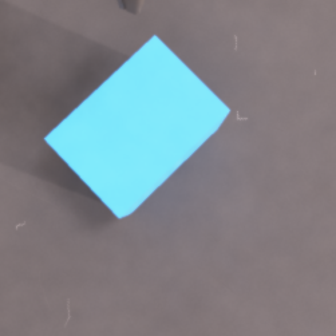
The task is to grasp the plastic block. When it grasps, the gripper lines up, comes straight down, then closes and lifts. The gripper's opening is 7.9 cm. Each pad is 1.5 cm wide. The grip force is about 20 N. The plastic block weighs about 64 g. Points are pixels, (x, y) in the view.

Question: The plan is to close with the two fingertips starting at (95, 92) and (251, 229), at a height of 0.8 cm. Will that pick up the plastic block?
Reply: Yes
